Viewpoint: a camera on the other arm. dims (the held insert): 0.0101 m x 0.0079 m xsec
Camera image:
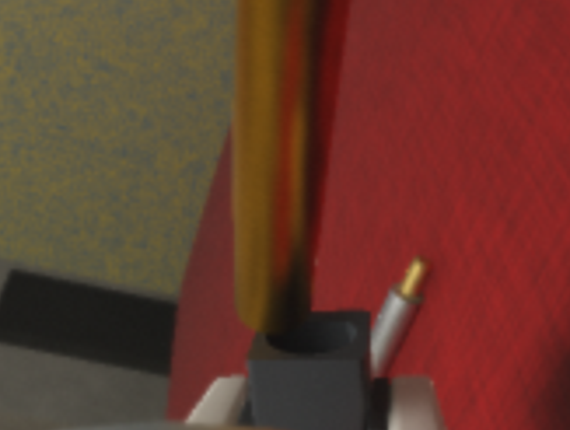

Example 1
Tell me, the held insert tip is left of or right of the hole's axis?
Left
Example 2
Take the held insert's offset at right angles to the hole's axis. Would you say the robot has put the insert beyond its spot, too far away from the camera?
Yes
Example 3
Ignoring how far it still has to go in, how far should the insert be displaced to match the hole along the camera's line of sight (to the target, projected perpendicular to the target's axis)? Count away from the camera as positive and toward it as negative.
-4.5 mm
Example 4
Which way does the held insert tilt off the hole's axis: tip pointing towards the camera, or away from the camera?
Away
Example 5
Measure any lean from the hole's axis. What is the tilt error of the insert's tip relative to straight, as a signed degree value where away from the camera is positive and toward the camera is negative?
+32.4°
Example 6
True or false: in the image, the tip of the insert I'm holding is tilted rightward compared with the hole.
False
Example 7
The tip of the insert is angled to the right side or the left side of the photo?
It is angled to the left side.
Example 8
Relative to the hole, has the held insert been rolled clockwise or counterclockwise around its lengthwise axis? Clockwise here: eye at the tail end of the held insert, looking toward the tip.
Clockwise
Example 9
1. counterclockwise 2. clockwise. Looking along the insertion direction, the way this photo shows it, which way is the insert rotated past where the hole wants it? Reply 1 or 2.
2
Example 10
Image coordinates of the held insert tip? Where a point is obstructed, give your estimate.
(273, 303)
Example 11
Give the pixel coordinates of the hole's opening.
(310, 333)
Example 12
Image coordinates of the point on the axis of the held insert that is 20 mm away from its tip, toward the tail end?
(278, 201)
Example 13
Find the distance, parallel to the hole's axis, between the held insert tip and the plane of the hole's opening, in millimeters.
2.6 mm
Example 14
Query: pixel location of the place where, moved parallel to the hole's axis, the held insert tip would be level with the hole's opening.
(275, 321)
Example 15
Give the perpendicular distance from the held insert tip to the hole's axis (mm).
6.4
